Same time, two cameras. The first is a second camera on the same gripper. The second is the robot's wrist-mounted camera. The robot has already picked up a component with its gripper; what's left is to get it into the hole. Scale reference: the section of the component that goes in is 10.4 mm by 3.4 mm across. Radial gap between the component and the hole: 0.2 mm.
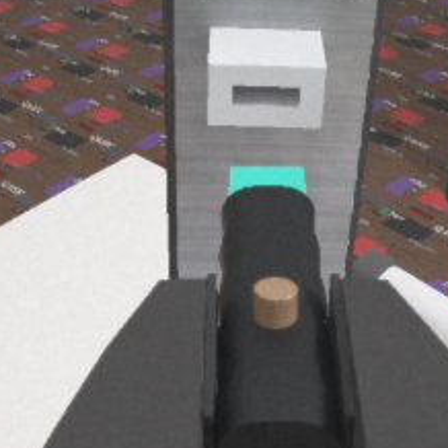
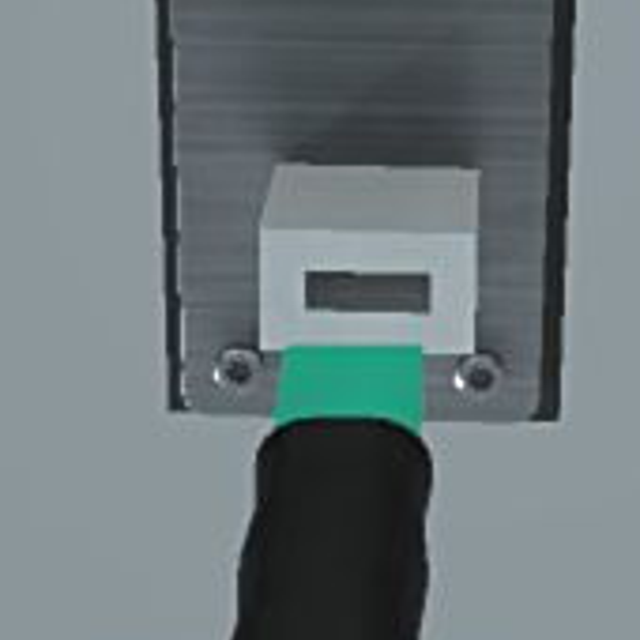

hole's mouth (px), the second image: [367, 292]
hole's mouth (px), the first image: [266, 96]
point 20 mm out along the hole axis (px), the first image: [268, 162]
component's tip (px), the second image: [355, 362]
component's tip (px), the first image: [266, 177]
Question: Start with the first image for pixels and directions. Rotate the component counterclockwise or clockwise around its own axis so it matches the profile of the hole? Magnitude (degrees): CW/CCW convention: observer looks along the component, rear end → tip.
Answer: clockwise, 2°
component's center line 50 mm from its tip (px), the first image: [275, 384]
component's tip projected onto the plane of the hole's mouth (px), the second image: [370, 256]
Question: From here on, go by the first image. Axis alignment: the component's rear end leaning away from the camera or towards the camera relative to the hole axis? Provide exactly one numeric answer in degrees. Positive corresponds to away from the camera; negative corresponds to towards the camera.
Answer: -8
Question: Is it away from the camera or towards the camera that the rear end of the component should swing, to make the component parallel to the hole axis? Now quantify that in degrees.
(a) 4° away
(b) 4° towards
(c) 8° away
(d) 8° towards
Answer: c
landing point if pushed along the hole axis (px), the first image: [263, 114]
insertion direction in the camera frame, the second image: [0.01, -0.35, 0.94]
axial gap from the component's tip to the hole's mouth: 18.8 mm
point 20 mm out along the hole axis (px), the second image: [351, 408]
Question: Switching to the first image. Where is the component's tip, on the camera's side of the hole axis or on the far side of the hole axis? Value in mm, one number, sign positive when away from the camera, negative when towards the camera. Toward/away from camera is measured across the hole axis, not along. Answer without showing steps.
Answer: 3.3
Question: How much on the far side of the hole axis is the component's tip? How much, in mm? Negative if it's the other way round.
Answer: 3.3
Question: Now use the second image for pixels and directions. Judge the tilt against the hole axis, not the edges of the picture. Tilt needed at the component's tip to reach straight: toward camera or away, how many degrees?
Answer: Away, 8°
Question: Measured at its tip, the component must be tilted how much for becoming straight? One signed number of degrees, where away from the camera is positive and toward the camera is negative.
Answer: +8°
